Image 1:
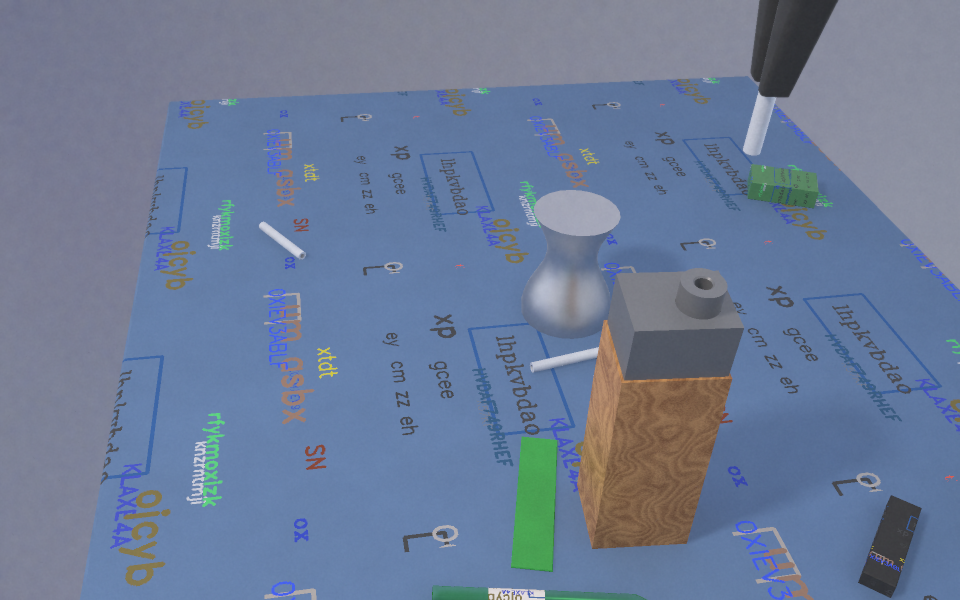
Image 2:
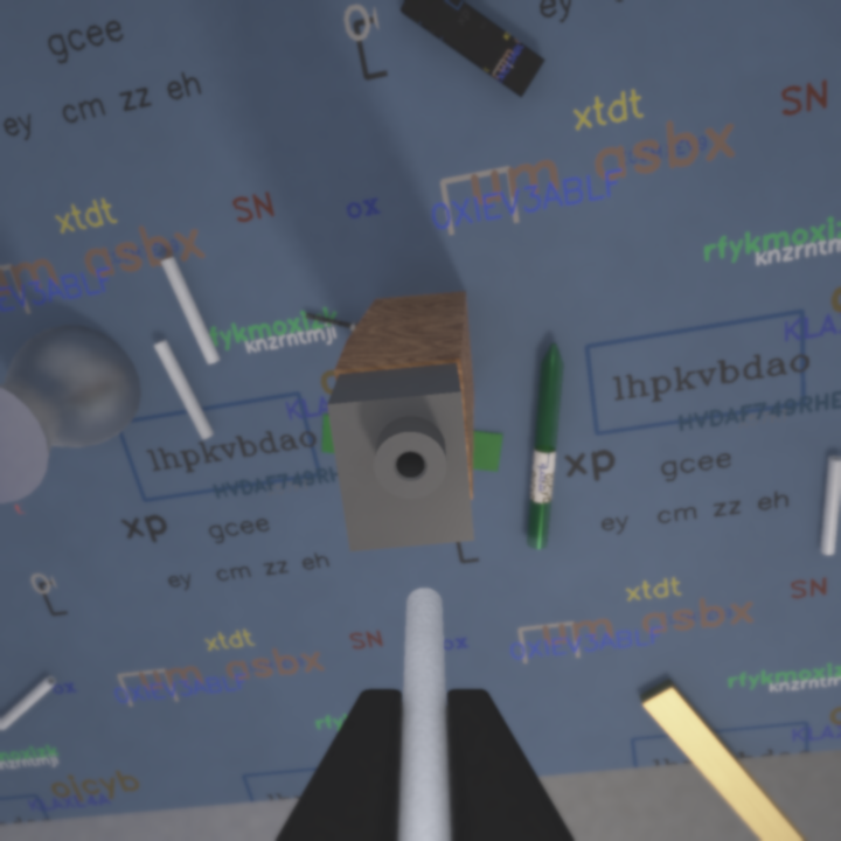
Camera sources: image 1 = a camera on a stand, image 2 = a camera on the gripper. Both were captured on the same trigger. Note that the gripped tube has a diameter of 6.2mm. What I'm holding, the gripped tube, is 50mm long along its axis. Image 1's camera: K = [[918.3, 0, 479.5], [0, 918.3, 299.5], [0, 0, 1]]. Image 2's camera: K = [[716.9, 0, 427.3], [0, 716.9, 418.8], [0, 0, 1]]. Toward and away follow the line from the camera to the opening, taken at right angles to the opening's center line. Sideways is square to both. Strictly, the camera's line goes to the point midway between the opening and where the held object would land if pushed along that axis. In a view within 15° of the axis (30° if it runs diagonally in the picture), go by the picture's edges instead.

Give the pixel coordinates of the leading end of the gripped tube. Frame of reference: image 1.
(751, 150)

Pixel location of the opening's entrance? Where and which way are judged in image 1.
(703, 282)

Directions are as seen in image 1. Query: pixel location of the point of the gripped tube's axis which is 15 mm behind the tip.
(762, 113)

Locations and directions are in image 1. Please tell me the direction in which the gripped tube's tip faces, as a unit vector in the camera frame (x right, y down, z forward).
[-0.04, 0.75, 0.66]

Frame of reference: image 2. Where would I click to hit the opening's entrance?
(410, 465)

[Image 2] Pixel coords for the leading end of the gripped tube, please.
(424, 603)

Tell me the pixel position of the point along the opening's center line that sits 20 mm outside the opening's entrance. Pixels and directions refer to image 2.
(408, 500)

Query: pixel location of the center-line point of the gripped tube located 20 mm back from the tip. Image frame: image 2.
(424, 683)

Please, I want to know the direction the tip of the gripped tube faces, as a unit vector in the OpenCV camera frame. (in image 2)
[-0.01, -0.35, 0.94]

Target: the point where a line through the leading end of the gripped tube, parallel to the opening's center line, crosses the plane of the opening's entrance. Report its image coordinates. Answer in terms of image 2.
(424, 455)

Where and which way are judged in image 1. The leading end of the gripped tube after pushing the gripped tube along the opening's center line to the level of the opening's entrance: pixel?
(712, 288)

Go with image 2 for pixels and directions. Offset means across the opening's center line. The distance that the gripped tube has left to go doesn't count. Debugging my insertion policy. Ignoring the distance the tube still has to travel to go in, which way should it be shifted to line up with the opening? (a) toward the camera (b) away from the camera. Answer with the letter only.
b

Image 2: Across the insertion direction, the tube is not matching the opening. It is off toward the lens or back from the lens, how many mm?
Toward the lens, 3 mm.

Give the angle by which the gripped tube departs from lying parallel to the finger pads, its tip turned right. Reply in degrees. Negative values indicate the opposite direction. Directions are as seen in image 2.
0.0
